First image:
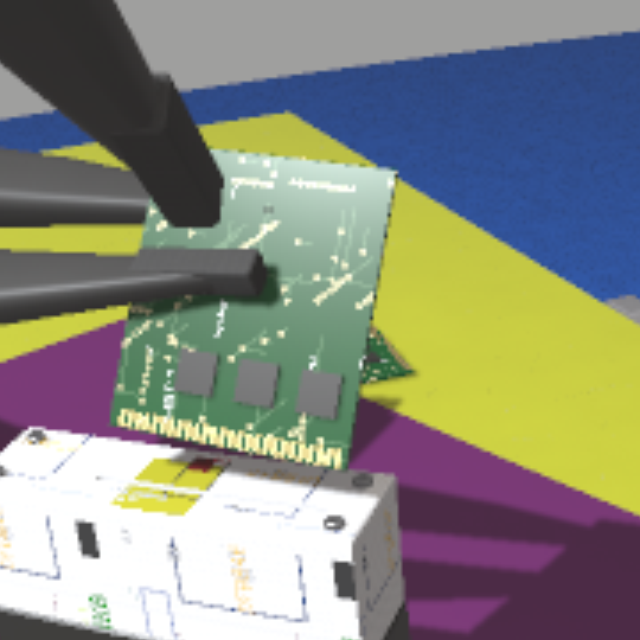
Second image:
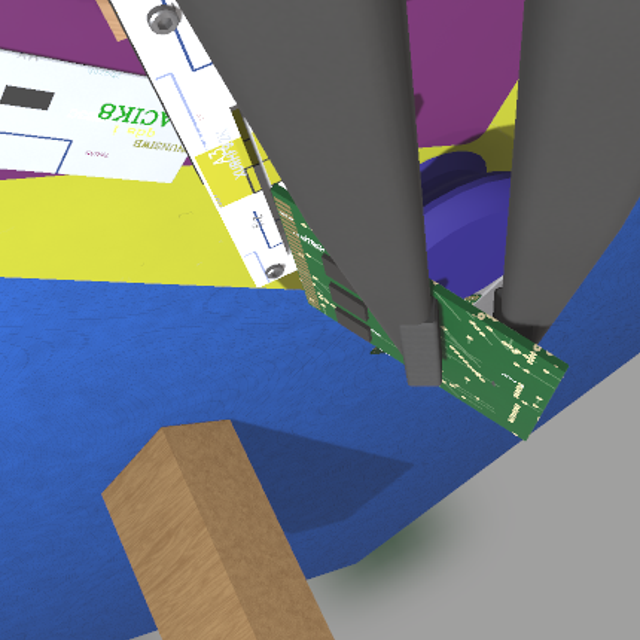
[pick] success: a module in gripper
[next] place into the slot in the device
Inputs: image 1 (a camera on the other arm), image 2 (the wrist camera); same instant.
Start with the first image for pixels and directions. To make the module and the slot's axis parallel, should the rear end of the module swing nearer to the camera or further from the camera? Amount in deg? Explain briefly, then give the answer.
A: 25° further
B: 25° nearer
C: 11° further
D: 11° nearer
If it were straight, the module would be seen about 62° from end-on
It's seen about 87° from end-on
Its rear end leans 87 - 62 = 25° further from the camera, so its leading end points nearer to the camera
Answer: B
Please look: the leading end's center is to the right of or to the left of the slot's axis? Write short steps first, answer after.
Leading end at (224, 448), slot at (208, 493)
Gap along the axis ≈ 12.3 mm
Pushed straight in, it lands at (230, 499)
Its miss has a component of 21.5 px to the right
Scale that way ≈ 4.64 px/mm
Offset = 21.5 / 4.64 = 4.6 mm
Answer: right
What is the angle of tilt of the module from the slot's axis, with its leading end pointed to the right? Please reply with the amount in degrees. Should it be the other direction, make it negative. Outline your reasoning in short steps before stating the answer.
Leading end at (224, 448)
50 mm back along its center line: (264, 213)
If it were straight, that would be at (199, 220)
The difference has a component of 69.2 px to the right
At about 4.89 px/mm, that's 69.2 / 4.89 = 14.2 mm
Its rear end leans asin(14.2 / 50) = 16° that way, so its leading end points to the left
Answer: -16
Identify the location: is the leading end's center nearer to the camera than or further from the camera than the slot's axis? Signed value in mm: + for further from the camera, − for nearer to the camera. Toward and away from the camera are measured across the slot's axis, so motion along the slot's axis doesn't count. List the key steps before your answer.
The first image: leading end at (224, 448), slot at (208, 493)
The second image: leading end at (293, 251), slot at (267, 190)
Let g be the gap along the axis, d the offset away from the first image's camera, and s the offset to the right in the first image
s ≈ 4.6 mm
In the first image it looks 9.0 mm out along the axis: 0.87 g + 0.49 d = 9.0
In the second image it looks -1.2 mm across the axis (right is positive): 0.91 d + 0.41 s = -1.2
Solving: g = 12.3 mm, d = -3.4 mm
Answer: -3.4
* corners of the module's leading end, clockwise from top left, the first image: (111, 425), (115, 425), (344, 470), (341, 470)
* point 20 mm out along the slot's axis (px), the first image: (197, 410)
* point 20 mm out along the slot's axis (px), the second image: (308, 266)
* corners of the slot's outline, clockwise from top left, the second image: (229, 108), (240, 103), (295, 251), (287, 254)
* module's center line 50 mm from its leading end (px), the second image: (493, 377)
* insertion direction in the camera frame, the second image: [-0.48, -0.84, 0.26]
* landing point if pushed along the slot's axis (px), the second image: (269, 206)
